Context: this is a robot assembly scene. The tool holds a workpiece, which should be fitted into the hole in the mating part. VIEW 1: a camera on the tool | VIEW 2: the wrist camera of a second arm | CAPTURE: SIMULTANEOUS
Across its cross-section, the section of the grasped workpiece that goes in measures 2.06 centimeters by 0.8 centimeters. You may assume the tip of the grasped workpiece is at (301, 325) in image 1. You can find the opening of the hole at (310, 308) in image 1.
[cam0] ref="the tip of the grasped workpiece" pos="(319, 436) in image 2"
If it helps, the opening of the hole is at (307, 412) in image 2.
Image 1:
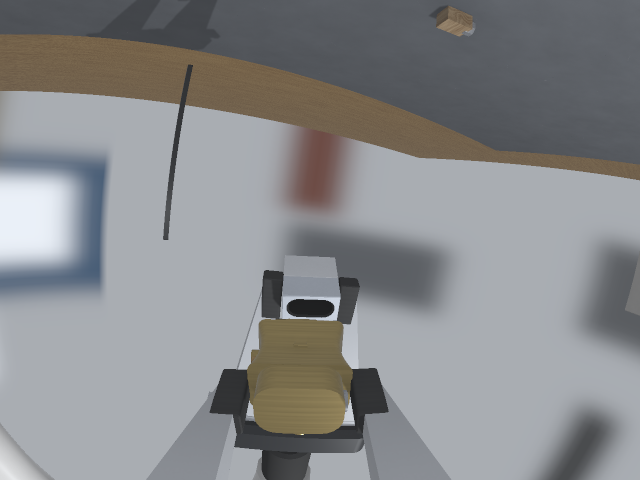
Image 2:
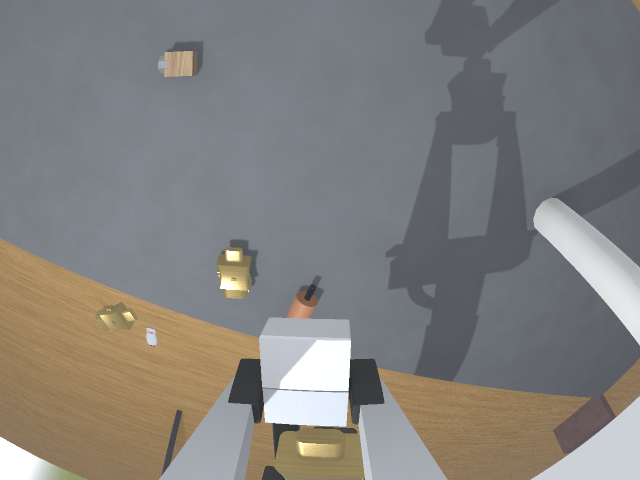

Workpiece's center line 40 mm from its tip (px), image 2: (322, 476)
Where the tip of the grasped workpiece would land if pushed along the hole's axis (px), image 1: (301, 309)

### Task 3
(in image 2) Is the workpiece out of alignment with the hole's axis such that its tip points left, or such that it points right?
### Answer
Left

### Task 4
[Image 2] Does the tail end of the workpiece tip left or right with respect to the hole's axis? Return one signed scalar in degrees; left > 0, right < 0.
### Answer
-3

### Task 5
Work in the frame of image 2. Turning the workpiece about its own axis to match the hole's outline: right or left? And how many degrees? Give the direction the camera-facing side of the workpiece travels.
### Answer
Right, 2 degrees

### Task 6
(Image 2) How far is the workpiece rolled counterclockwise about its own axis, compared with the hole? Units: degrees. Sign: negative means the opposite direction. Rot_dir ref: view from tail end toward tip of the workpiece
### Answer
+2
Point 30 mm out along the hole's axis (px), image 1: (312, 352)
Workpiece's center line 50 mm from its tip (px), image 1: (299, 390)

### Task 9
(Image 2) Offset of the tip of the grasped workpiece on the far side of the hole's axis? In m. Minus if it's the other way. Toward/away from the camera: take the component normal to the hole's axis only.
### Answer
-0.0009
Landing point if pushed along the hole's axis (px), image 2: (320, 413)
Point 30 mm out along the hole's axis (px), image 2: (307, 463)

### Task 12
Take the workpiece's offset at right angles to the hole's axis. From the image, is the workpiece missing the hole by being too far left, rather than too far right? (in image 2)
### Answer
No

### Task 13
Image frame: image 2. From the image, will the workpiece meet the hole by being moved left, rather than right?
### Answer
Yes

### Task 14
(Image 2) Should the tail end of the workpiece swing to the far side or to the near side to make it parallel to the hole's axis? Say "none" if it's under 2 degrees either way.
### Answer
Near side

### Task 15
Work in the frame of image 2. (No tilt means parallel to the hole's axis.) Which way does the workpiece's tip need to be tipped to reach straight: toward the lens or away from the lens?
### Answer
Away from the lens, by 16°.

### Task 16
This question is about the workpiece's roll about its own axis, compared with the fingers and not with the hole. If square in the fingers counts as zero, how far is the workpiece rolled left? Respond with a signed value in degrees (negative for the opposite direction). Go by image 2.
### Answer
-2
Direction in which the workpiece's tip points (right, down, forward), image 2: [-0.04, -0.90, -0.43]

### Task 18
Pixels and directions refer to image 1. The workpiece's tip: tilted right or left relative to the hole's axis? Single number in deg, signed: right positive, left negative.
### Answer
+1
